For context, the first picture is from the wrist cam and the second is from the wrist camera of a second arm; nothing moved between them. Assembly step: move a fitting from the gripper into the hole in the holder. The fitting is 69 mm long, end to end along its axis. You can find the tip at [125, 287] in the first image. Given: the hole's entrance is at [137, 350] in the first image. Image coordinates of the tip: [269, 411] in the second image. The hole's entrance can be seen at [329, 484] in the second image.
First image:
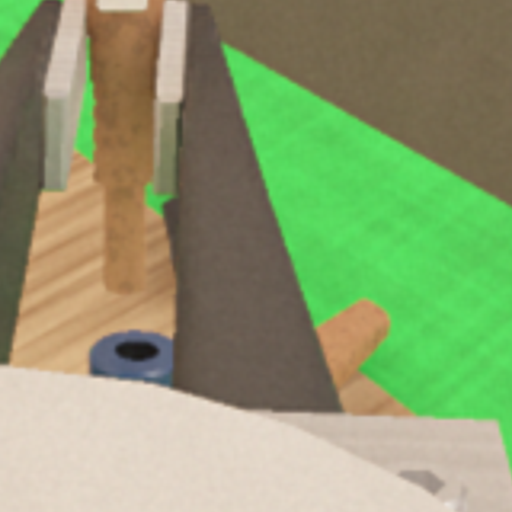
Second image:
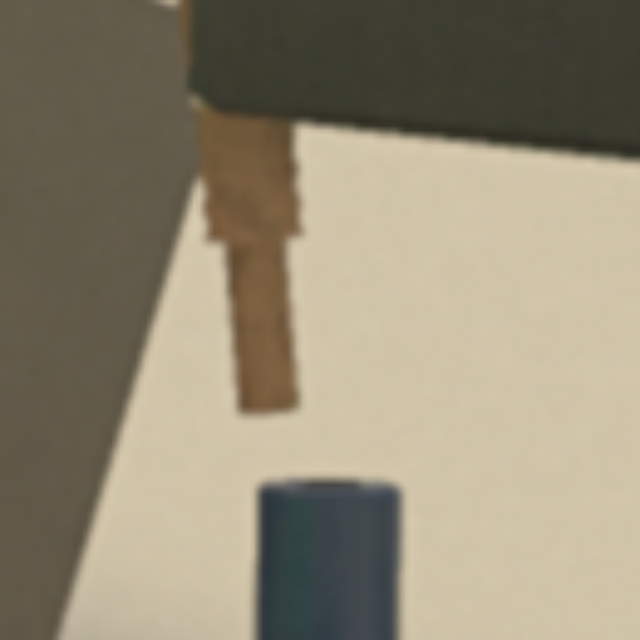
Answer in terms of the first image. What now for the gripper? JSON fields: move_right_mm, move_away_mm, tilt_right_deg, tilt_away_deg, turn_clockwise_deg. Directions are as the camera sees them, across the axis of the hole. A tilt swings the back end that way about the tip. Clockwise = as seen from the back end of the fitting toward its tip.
{"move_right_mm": 1.4, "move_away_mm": -3.8, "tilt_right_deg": 2, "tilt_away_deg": -5, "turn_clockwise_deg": 0}
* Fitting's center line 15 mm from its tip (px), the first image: [124, 132]
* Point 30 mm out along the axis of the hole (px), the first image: [149, 44]
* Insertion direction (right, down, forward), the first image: [-0.05, 0.98, 0.18]
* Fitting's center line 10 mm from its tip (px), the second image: [255, 250]
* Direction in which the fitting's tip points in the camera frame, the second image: [0.08, 0.99, 0.08]
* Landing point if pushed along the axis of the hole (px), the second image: [268, 485]
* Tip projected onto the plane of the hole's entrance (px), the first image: [123, 331]
